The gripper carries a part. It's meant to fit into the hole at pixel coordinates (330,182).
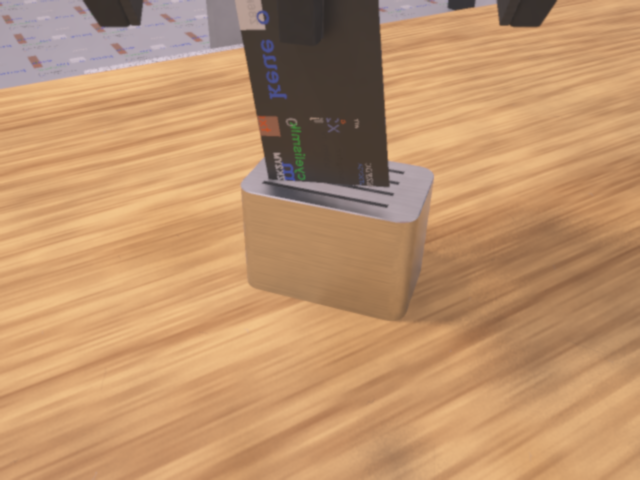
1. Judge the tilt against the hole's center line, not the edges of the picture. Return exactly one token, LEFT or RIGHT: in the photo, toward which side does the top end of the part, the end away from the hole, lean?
LEFT
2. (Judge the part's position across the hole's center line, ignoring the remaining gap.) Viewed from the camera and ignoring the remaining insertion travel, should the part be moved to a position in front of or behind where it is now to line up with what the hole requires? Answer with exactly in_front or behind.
behind
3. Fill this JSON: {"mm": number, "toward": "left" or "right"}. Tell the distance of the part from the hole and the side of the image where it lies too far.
{"mm": 1.6, "toward": "left"}
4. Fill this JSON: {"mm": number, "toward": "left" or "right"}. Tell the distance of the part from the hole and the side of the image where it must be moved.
{"mm": 1.6, "toward": "right"}
